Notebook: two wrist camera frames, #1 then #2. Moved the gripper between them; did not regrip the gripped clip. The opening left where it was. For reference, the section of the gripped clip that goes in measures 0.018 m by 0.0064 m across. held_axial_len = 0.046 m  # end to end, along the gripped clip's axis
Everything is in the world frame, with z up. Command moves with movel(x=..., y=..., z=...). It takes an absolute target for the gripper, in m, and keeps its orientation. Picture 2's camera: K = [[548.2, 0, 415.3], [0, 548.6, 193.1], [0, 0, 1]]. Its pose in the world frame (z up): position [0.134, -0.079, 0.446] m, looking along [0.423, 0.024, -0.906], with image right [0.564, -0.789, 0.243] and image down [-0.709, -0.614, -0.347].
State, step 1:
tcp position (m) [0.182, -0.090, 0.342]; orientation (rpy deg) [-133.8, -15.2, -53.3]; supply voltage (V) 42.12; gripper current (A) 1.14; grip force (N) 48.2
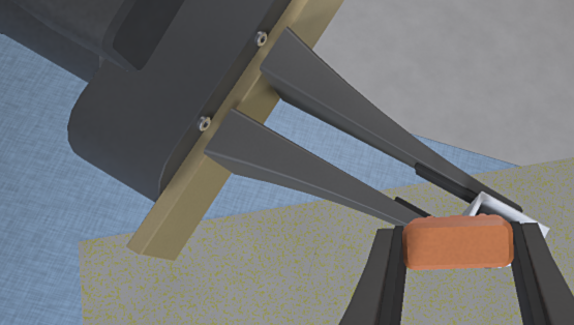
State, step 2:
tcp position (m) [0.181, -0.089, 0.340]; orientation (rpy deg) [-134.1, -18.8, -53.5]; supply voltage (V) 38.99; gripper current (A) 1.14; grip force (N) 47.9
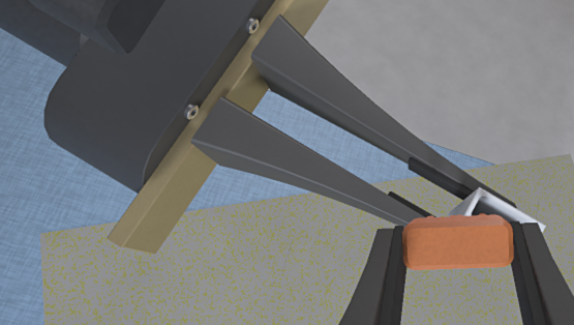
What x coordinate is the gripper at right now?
0.181 m
